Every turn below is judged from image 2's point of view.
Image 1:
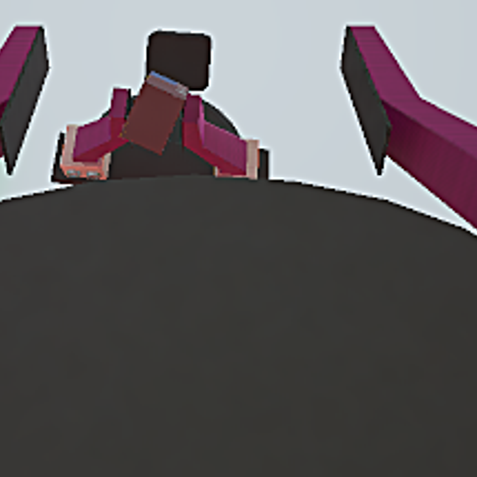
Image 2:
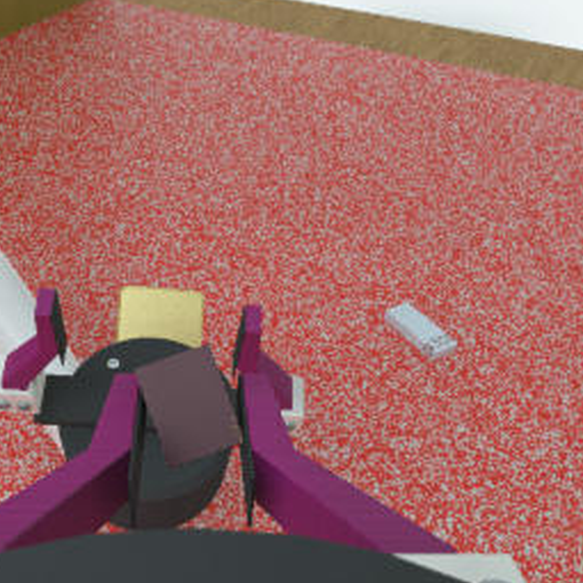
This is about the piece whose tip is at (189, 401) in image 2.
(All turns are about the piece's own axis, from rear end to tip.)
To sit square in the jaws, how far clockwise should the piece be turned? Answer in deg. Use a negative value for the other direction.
20
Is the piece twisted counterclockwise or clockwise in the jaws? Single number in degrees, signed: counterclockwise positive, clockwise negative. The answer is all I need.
20
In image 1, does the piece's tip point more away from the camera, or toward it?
toward
